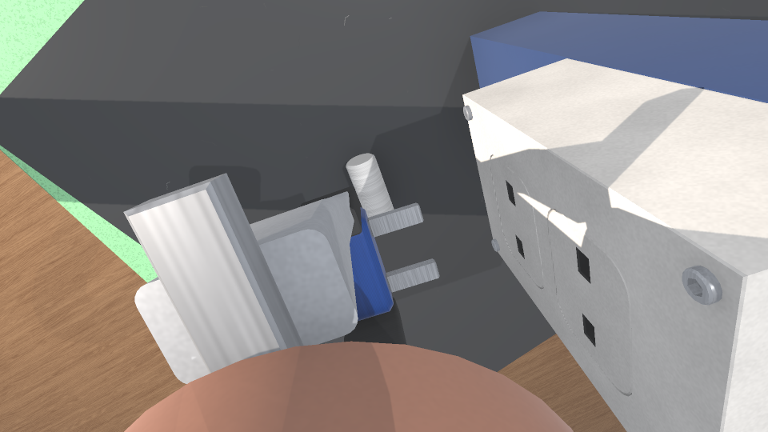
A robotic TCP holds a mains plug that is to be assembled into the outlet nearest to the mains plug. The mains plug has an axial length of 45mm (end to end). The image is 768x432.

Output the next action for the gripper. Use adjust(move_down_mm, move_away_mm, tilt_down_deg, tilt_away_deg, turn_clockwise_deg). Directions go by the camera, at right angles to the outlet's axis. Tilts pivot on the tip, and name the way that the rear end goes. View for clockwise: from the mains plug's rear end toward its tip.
adjust(3.4, -5.7, 2, 1, 13)
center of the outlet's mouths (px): [515, 221]
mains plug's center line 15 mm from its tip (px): [388, 252]
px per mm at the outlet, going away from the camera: 0.8
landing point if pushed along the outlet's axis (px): [507, 213]
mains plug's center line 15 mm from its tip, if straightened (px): [389, 254]
